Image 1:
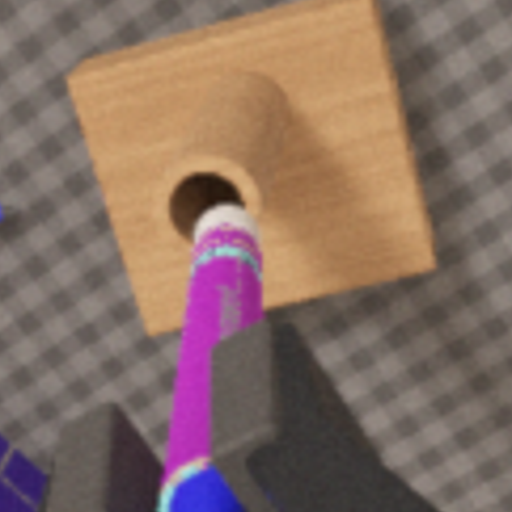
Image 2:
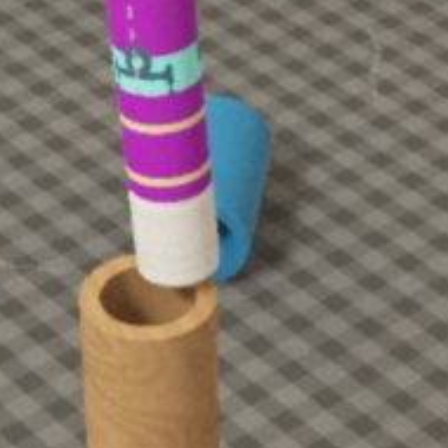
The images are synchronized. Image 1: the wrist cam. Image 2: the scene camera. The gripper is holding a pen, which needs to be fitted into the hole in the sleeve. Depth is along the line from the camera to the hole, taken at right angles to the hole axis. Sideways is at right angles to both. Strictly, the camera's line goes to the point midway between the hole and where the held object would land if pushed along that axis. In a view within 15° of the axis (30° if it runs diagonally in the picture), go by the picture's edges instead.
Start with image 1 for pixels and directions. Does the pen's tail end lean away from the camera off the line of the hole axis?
No
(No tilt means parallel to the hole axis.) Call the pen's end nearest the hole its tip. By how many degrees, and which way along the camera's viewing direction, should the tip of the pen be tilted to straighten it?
5° toward the camera
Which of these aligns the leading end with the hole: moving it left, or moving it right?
Left
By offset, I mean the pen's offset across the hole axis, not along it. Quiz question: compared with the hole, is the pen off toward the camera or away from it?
Away from it
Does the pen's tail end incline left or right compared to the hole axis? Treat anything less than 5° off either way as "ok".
ok
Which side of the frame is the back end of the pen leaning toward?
Right
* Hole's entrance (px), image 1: (206, 209)
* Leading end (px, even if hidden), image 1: (227, 237)
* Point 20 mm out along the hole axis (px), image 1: (188, 250)
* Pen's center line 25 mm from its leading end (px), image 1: (225, 281)
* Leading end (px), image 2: (179, 269)
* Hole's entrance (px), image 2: (148, 295)
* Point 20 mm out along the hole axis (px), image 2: (143, 150)
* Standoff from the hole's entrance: 1.0 mm
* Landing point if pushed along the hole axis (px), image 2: (179, 276)
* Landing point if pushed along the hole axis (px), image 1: (228, 235)
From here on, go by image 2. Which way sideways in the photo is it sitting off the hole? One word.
right
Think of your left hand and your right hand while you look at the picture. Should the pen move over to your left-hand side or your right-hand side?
It should move over to the left-hand side.
